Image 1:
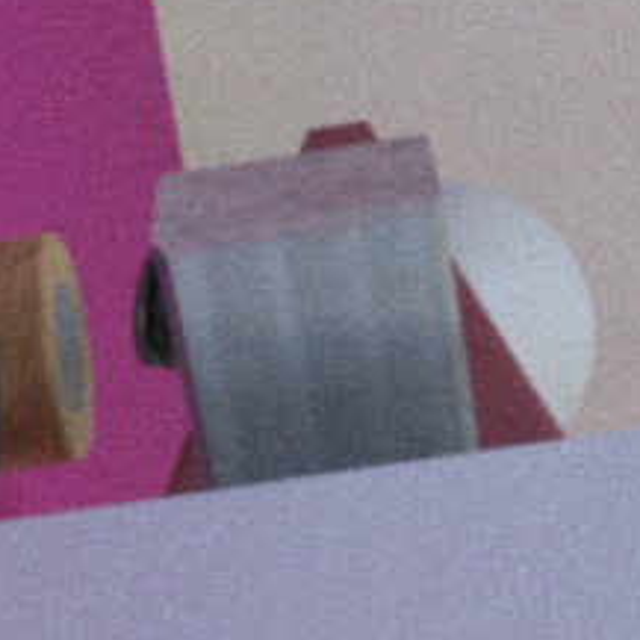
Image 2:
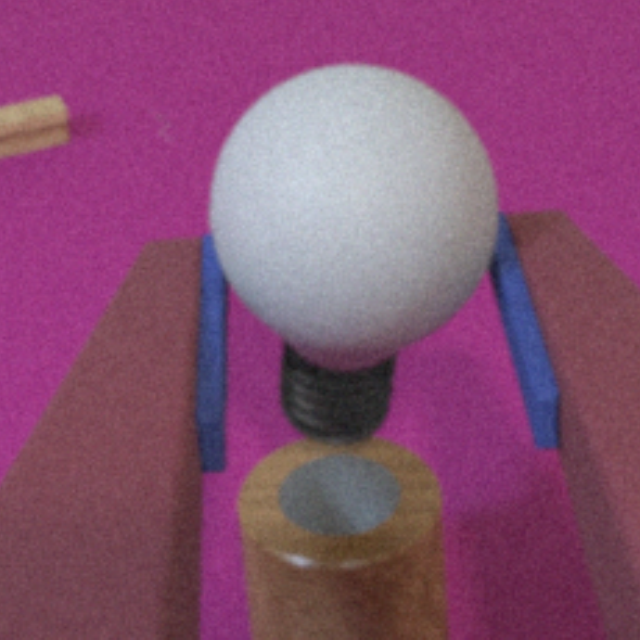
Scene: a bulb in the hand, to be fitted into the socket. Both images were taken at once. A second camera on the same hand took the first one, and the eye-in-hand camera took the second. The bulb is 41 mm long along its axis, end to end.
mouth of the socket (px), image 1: (69, 344)
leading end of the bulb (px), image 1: (151, 306)
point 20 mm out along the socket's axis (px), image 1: (283, 312)
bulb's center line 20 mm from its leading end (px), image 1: (358, 323)
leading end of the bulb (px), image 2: (334, 402)
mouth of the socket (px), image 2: (339, 494)
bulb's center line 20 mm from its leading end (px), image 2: (347, 266)
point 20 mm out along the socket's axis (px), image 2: (325, 328)
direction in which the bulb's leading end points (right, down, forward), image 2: [-0.03, 0.82, 0.57]
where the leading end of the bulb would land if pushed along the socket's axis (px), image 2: (338, 460)
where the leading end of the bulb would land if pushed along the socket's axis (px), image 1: (75, 317)

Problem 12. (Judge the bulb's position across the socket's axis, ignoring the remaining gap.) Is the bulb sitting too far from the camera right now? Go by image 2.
Yes

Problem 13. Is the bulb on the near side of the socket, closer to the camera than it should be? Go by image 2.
No

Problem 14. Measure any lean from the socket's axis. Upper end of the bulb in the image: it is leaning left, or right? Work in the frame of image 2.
right

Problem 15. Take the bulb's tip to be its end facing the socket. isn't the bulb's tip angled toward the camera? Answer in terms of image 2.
no

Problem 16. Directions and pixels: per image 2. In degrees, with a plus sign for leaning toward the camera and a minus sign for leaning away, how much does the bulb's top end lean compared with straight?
+14.7°
